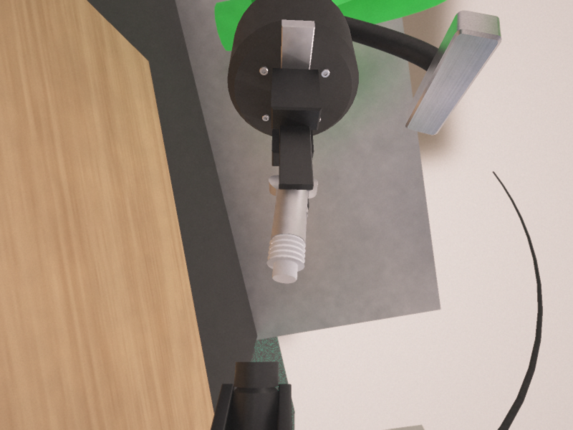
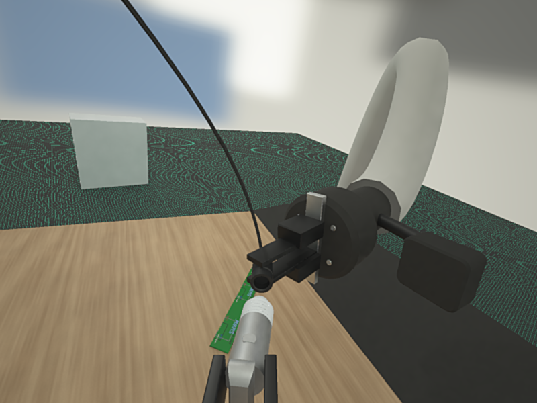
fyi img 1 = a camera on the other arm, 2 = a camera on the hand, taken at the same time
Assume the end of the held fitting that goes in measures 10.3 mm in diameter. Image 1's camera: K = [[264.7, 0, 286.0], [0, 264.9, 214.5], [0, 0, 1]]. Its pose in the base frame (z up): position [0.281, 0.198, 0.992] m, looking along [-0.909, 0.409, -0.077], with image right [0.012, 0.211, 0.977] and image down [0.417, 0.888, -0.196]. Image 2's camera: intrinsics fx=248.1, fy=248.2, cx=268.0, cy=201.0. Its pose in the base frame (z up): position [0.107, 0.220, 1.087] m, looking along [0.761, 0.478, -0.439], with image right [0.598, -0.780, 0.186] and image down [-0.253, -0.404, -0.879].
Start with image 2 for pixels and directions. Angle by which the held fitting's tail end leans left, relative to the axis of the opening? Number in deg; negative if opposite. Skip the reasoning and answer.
5
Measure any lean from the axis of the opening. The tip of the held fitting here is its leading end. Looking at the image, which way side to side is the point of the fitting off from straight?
Right
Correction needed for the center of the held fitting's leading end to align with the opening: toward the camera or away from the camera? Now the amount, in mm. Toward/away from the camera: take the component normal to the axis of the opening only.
9.4 mm away
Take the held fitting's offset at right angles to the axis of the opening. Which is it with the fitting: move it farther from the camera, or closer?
Move it farther from the camera, 9.4 mm.
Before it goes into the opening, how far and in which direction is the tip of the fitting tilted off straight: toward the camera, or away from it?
5° away from the camera
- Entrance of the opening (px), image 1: (257, 362)
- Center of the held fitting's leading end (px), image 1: (284, 279)
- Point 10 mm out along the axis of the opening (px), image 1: (258, 331)
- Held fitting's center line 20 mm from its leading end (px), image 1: (288, 236)
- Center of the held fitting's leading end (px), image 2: (259, 303)
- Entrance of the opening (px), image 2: (261, 283)
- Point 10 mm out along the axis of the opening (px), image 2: (261, 293)
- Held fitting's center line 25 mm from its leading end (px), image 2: (252, 338)
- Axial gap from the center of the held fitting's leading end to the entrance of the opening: 29.8 mm
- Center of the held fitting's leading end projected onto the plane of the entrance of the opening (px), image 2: (261, 271)
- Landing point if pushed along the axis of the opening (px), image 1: (284, 362)
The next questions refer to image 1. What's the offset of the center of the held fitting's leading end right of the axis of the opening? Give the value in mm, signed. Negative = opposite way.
9.4
